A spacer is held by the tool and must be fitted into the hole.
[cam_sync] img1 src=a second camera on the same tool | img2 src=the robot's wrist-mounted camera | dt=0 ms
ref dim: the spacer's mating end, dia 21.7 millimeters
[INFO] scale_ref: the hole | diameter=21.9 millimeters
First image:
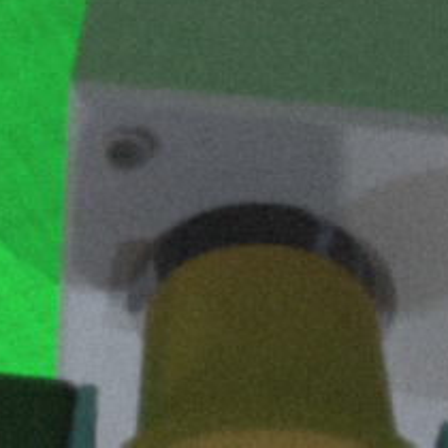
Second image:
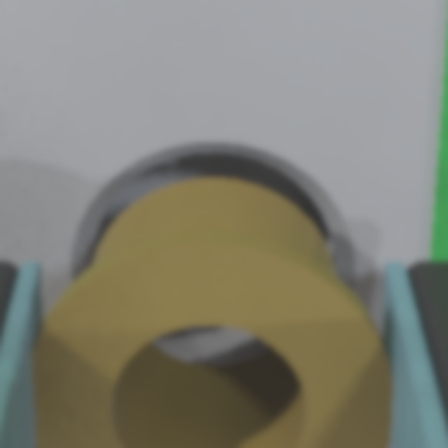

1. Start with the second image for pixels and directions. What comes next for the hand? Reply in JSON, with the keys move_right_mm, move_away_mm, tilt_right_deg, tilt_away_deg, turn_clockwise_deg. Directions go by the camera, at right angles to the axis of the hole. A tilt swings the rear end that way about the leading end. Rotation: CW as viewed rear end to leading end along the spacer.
{"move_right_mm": -0.1, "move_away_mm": 0.0, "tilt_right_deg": 0, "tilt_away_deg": 0, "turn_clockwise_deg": 0}
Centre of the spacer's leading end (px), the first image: (260, 331)
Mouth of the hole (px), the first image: (260, 303)
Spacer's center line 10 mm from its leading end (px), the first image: (265, 436)
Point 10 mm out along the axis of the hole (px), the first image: (264, 402)
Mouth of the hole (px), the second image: (213, 273)
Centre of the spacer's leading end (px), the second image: (213, 289)
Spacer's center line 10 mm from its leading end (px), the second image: (211, 348)
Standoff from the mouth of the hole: 0.31 cm
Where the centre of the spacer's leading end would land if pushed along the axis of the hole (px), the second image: (213, 273)
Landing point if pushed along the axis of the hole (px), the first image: (259, 303)
